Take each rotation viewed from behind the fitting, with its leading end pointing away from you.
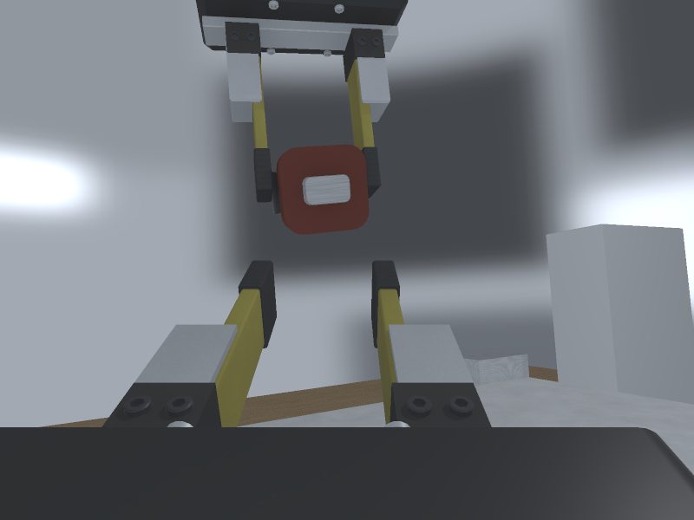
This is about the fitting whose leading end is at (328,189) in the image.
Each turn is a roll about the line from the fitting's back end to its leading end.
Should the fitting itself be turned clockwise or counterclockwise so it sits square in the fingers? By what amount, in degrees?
3 degrees counterclockwise
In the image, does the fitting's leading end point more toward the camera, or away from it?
Toward
